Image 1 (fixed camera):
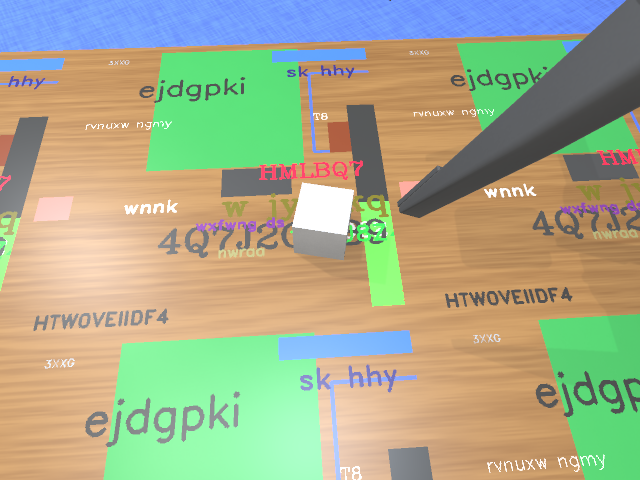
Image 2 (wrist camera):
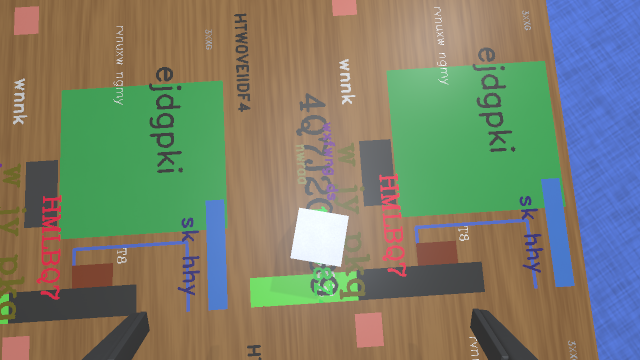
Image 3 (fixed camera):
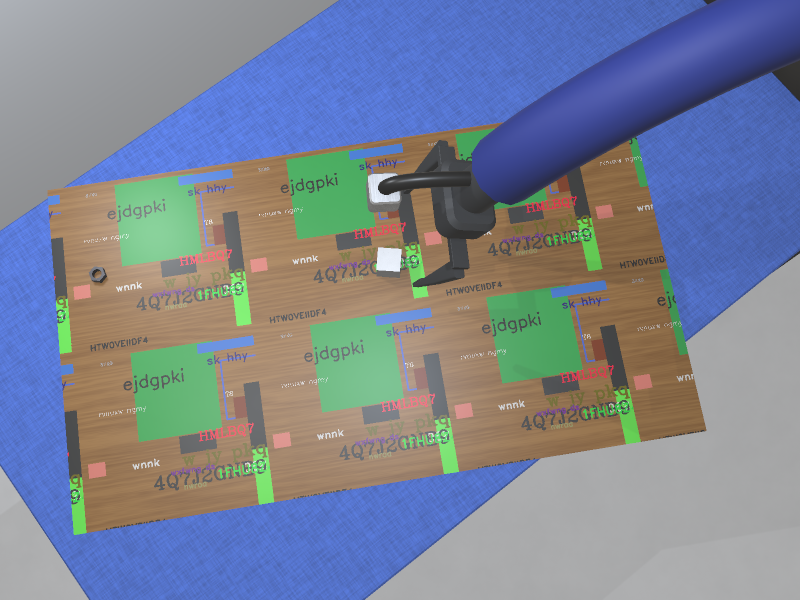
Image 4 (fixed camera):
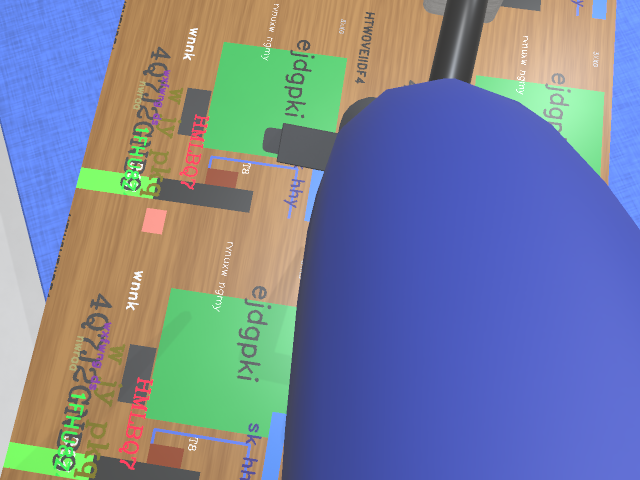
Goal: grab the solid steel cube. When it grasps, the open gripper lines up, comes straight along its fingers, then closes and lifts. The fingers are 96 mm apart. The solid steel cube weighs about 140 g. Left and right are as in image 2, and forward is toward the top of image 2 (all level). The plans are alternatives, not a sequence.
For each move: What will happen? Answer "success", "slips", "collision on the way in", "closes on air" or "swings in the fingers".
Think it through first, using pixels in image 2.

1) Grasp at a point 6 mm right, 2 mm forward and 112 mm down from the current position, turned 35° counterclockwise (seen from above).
Open fingertips: (258, 318) and (390, 223)
Their height above the table: -6 mm
Way in: a finger hits the table at (260, 331).
Answer: collision on the way in

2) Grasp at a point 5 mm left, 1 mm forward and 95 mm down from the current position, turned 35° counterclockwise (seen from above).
Open fingertips: (231, 328) and (375, 224)
Their height above the table: 11 mm
Way in: clear.
The fingers overlap it by 16 mm from their tips.
They meet a corner or a slope.
That's too steep for friction to hold.
Answer: slips

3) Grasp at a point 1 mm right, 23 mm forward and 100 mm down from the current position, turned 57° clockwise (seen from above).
Open fingertips: (270, 165) and (363, 308)
Their height above the table: 6 mm
Way in: clear.
The fingers overlap it by 24 mm from their tips.
Width at the pads: 36 mm
Once gripped, the pads press on it head-on.
Weight: about 140 g
Center of mass: (319, 236)
The pads can hold that.
Answer: success

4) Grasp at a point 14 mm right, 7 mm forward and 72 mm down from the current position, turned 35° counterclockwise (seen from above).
Open fingertips: (261, 326) and (421, 211)
Their height above the table: 34 mm
Way in: clear.
Between the pads: nothing. They close 7 mm short of it.
Answer: closes on air

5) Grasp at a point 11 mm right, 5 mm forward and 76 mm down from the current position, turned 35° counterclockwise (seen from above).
Open fingertips: (257, 328) and (413, 215)
Their height above the table: 30 mm
Way in: clear.
Between the pads: nothing. They close 3 mm short of it.
Answer: closes on air

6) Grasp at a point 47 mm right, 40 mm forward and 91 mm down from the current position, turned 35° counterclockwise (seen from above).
Open fingertips: (328, 254) and (468, 153)
Their height above the table: 15 mm
Way in: a finger hits the solid steel cube at (334, 265).
Answer: collision on the way in

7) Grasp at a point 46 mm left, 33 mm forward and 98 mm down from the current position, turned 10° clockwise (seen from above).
Open fingertips: (151, 202) and (317, 231)
Their height above the table: 8 mm
Way in: a finger hits the solid steel cube at (316, 254).
Answer: collision on the way in
